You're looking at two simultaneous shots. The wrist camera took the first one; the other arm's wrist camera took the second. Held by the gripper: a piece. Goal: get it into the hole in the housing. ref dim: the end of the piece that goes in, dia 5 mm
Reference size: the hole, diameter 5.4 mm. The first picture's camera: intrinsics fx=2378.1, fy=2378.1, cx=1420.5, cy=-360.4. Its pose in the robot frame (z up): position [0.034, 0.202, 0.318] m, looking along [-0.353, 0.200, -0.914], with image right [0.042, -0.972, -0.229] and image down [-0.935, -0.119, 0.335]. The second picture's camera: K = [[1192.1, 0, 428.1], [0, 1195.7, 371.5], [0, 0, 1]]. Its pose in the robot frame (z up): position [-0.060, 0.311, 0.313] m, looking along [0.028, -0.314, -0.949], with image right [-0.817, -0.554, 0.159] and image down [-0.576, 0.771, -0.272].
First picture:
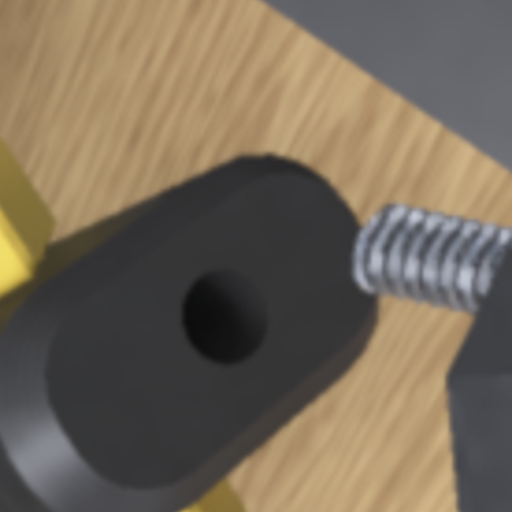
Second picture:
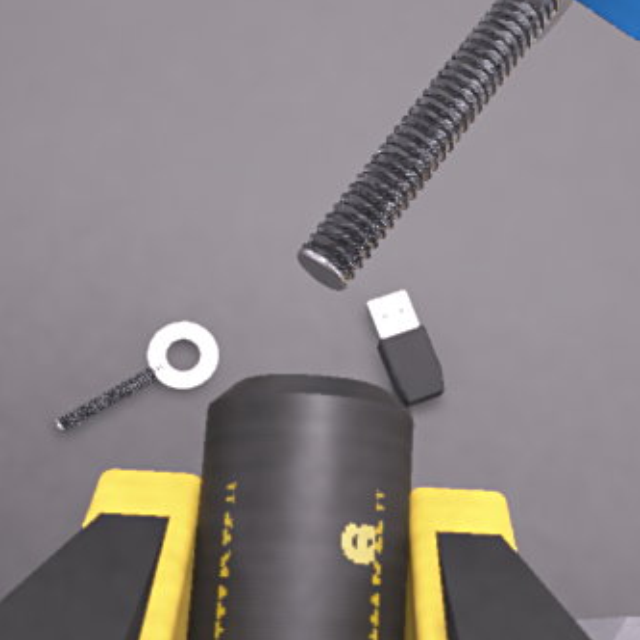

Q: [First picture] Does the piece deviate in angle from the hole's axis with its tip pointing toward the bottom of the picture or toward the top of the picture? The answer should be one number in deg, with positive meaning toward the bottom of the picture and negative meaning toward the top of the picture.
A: -31
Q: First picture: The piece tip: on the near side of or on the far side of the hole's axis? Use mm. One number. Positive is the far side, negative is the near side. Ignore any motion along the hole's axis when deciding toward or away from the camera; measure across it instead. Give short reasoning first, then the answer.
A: The first picture: tip at (380, 246), hole at (225, 316)
The second picture: tip at (319, 272), hole at (309, 412)
Let g be the gap along the axis, d the offset away from the first picture's camera, and s the offset downward in the first picture
s ≈ -0.2 mm
In the first picture it looks 8.1 mm out along the axis: 0.62 g + 0.79 d = 8.1
In the second picture it looks 11.2 mm out along the axis: 0.97 g - 0.22 d + 0.05 s = 11.2
Solving: g = 11.8 mm, d = 1.0 mm
=> 1.0
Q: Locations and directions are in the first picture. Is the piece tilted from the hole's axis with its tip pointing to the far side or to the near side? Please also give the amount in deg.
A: Near side, 9°
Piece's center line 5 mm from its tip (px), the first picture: (460, 263)
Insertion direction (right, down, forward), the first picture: [-0.84, 0.39, 0.37]
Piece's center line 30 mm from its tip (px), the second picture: (520, 13)
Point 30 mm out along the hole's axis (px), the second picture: (333, 61)
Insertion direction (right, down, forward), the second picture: [-0.04, 0.96, -0.26]
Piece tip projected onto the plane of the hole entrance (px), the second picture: (310, 415)
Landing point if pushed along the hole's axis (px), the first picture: (239, 307)
